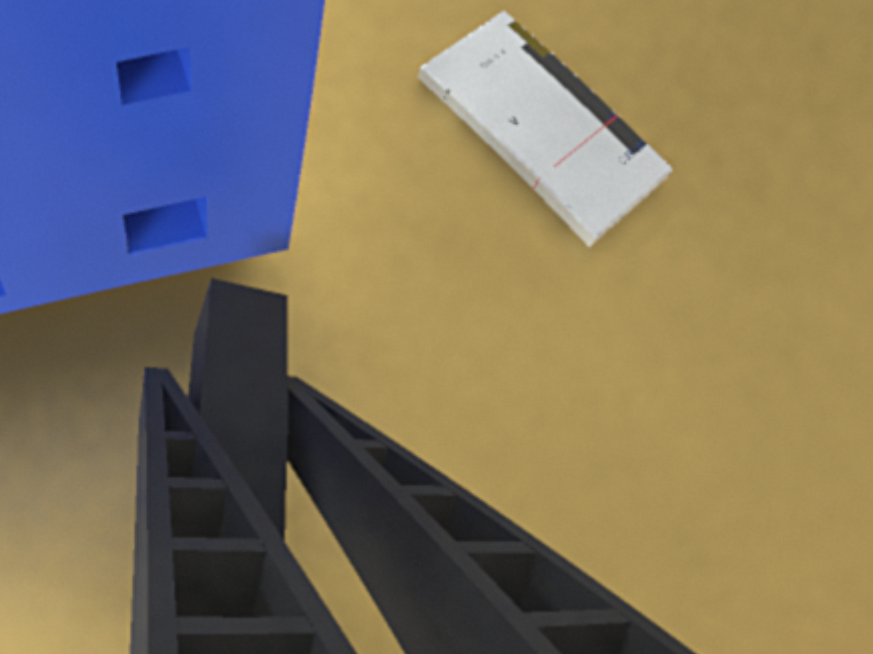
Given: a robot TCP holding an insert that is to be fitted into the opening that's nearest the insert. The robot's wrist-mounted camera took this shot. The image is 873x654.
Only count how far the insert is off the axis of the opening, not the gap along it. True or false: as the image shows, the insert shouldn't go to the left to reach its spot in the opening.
False

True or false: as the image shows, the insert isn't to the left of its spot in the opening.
True

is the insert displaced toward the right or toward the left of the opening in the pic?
toward the right

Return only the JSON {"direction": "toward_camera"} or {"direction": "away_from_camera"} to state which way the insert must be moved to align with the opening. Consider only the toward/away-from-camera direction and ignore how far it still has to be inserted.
{"direction": "toward_camera"}

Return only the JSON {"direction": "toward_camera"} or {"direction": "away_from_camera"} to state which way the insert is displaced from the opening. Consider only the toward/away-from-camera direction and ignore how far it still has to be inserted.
{"direction": "away_from_camera"}

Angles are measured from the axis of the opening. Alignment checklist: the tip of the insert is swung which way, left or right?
right

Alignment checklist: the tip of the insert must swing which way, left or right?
left

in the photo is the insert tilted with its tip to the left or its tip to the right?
right

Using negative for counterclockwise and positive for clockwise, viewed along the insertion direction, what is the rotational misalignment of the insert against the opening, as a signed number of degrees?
+15.1°

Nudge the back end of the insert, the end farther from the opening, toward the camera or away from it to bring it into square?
Away from it

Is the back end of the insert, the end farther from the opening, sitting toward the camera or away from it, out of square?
Toward the camera
